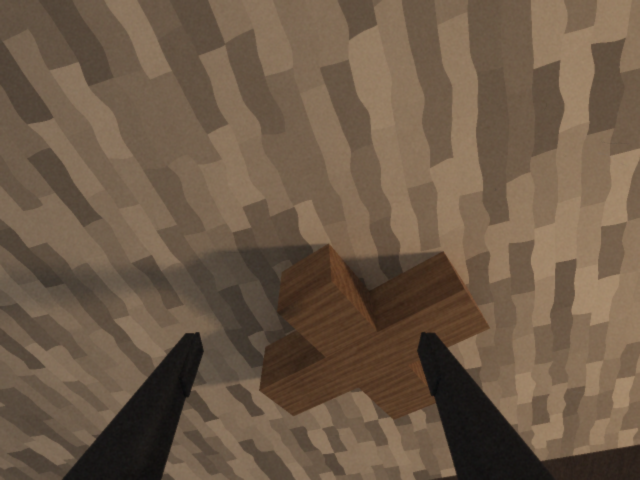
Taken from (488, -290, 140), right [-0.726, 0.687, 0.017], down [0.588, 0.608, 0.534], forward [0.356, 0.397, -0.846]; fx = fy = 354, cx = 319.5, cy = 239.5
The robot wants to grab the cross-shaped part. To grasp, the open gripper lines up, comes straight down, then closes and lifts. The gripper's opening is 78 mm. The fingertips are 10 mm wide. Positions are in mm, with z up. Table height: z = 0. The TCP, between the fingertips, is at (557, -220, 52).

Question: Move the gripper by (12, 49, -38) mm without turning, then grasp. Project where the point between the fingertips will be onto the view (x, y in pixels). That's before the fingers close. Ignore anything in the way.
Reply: (360, 343)

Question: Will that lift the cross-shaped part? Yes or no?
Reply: Yes

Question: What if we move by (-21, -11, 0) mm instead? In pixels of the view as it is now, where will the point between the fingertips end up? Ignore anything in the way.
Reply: (333, 294)

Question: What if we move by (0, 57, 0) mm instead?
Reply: (405, 408)

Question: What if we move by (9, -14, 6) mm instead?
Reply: (262, 348)

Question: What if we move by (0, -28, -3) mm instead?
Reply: (254, 293)
